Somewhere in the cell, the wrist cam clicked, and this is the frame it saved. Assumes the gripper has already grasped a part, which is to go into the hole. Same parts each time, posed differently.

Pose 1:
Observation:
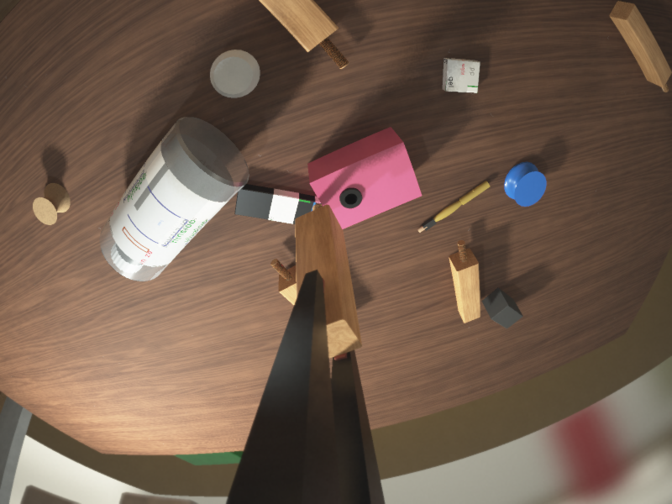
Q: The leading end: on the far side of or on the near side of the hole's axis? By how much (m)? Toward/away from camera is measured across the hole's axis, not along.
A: 0.0014 m to the far side
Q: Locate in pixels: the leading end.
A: (317, 208)
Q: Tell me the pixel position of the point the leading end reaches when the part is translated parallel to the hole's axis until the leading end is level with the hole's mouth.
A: (317, 207)

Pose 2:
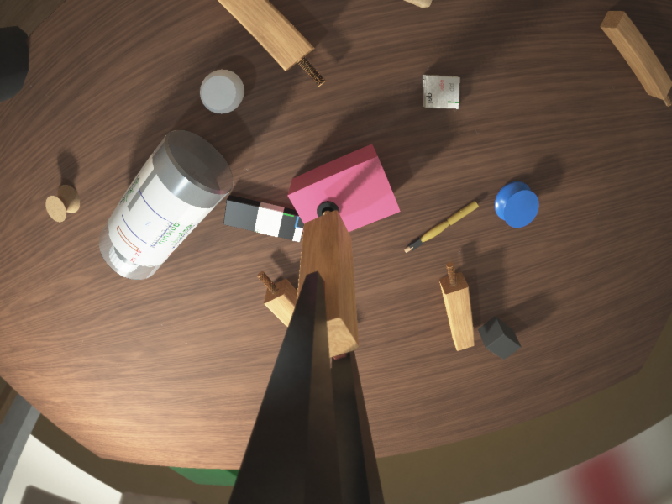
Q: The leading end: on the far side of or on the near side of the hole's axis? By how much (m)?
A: 0.0005 m to the far side
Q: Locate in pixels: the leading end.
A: (328, 215)
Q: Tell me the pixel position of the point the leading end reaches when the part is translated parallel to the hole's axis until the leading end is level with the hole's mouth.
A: (328, 212)

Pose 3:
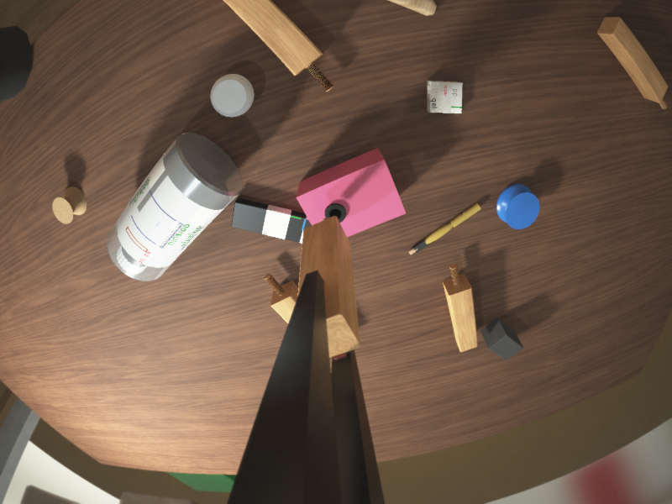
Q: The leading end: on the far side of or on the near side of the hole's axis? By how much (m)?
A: 0.0025 m to the far side
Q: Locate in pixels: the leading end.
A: (326, 222)
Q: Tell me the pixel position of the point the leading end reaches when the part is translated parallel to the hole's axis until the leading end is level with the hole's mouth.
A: (326, 217)

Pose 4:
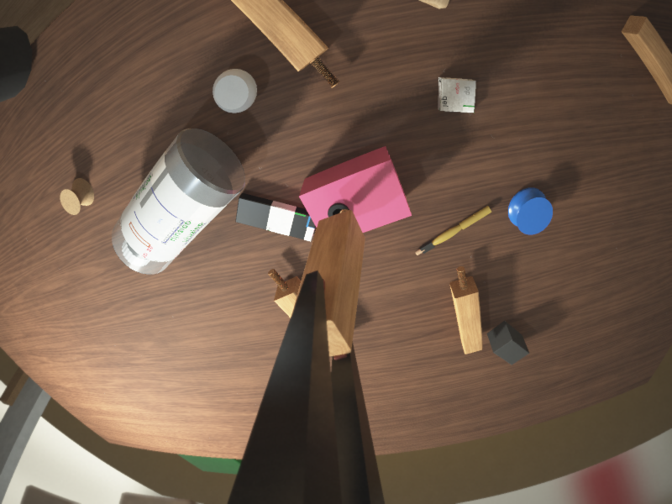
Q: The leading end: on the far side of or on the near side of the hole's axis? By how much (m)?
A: 0.0024 m to the near side
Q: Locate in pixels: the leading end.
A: (345, 213)
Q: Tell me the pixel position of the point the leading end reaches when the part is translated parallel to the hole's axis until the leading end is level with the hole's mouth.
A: (345, 211)

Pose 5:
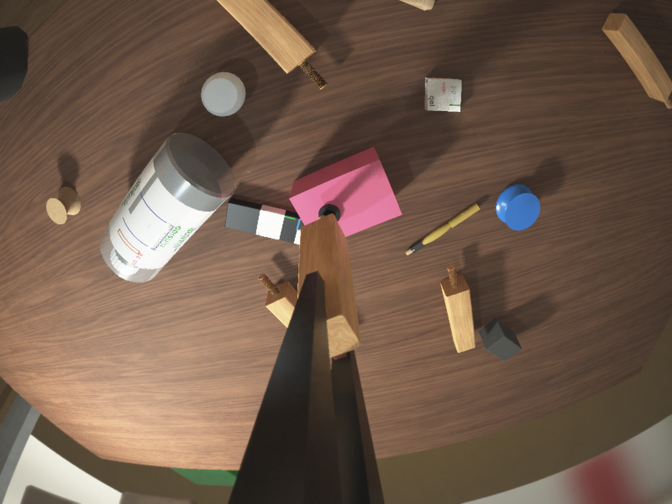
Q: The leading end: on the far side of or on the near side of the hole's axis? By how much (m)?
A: 0.0023 m to the far side
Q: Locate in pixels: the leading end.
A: (323, 219)
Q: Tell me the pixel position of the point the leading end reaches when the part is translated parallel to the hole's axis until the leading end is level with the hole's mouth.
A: (323, 218)

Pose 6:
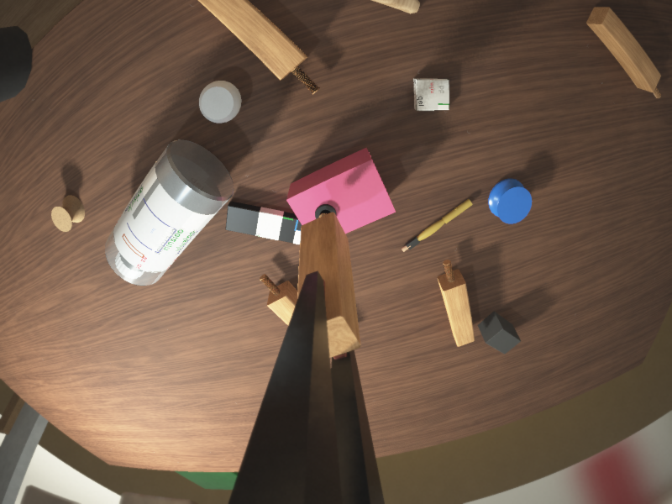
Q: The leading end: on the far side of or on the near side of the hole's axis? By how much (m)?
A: 0.0034 m to the near side
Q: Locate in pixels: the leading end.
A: (324, 217)
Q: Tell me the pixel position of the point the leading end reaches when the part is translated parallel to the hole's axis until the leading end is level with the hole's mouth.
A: (324, 211)

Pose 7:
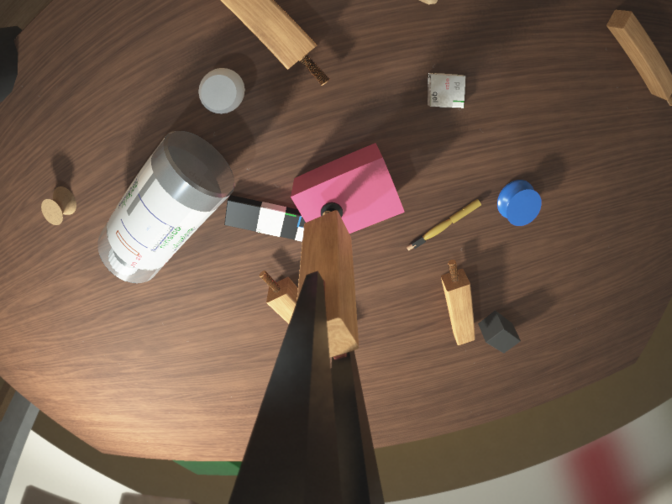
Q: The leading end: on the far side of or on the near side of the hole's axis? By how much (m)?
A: 0.0009 m to the far side
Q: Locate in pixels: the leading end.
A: (328, 215)
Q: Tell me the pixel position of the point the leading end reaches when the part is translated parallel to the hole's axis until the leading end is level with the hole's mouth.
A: (328, 214)

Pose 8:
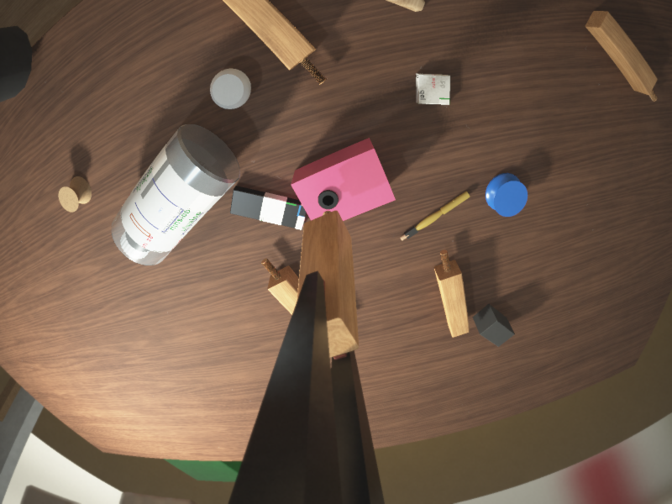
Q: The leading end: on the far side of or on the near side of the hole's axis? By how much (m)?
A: 0.0000 m
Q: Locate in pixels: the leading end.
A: (328, 215)
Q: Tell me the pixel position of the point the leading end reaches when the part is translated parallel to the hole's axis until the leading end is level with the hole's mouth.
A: (328, 200)
